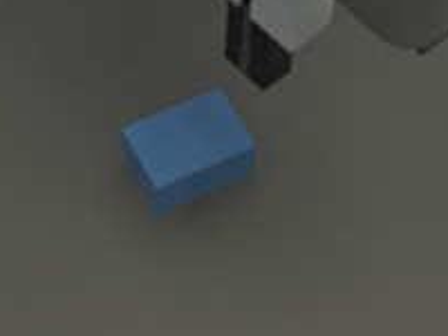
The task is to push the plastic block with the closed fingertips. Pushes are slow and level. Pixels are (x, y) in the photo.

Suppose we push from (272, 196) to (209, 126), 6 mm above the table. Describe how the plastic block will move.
It slides, and turns counterclockwise by about 65° (seen from above).
